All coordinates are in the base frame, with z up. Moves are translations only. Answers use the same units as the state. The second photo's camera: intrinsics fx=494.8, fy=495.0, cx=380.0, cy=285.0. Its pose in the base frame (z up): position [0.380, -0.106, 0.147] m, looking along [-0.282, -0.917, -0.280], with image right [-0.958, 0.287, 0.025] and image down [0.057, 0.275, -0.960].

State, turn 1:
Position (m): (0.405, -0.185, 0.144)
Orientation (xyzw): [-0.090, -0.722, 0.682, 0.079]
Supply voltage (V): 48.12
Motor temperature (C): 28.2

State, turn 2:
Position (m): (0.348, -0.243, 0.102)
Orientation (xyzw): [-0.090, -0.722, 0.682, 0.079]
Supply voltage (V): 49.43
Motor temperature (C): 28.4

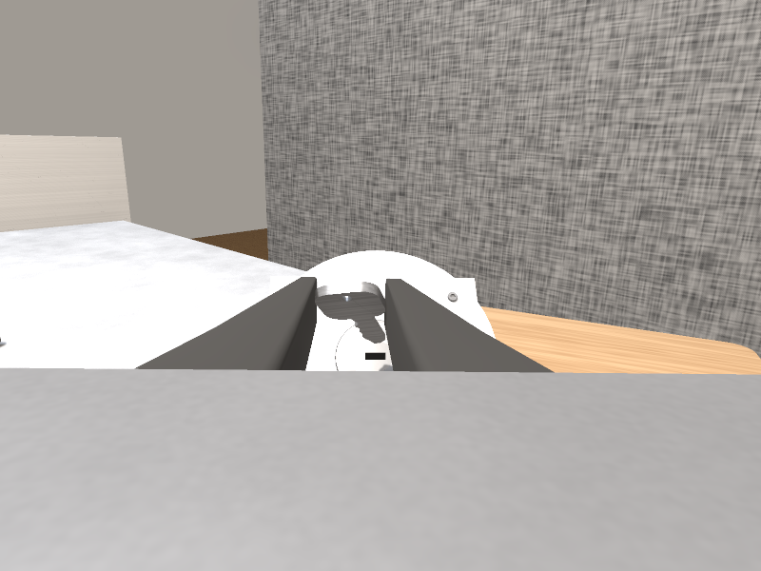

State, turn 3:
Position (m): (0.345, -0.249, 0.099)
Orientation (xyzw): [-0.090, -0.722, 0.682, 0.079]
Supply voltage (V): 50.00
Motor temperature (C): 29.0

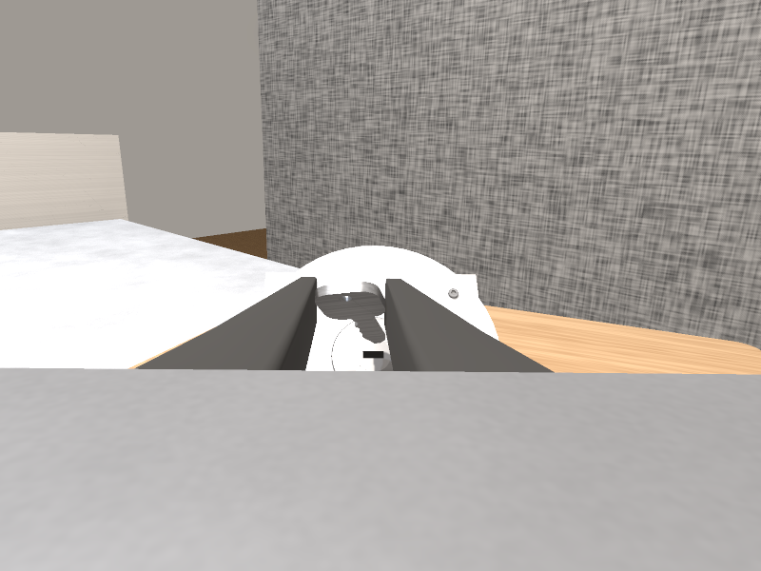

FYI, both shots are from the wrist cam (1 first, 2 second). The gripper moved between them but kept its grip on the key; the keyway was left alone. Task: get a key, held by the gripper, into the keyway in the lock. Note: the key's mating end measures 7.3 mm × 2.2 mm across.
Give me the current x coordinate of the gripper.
0.345

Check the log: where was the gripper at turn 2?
(0.348, -0.243, 0.102)
